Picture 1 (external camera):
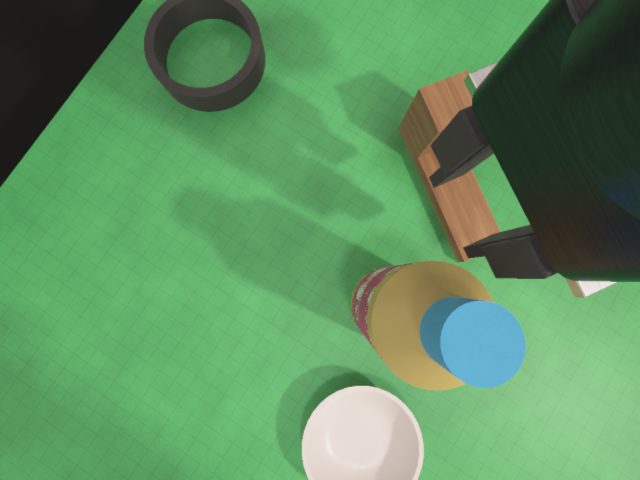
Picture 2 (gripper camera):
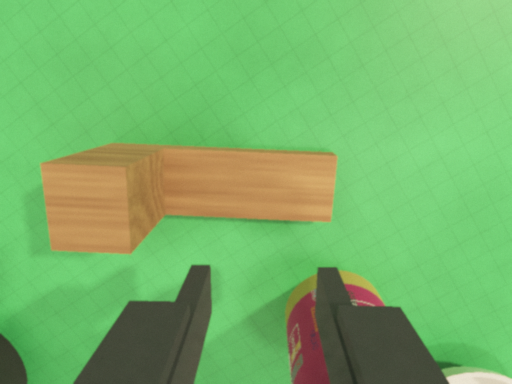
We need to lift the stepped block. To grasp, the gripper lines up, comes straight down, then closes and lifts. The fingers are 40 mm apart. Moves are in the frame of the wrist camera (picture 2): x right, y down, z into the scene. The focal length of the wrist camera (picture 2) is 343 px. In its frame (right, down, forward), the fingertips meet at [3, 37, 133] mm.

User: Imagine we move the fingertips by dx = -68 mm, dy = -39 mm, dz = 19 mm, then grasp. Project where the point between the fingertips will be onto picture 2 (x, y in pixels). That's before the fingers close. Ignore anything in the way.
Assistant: [108, 186]

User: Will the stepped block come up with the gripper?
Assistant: Yes.

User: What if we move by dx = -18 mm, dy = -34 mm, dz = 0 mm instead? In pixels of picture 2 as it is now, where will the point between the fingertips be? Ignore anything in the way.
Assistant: [216, 199]

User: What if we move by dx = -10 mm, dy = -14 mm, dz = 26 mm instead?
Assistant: [241, 241]

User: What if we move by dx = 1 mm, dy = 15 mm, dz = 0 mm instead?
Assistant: [265, 326]

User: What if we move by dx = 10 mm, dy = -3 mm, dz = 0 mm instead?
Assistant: [288, 281]

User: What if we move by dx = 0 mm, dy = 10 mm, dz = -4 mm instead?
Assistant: [263, 317]

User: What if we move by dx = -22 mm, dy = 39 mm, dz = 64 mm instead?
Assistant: [222, 325]

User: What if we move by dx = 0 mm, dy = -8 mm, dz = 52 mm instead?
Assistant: [261, 245]

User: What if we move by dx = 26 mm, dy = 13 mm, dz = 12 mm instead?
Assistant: [325, 311]
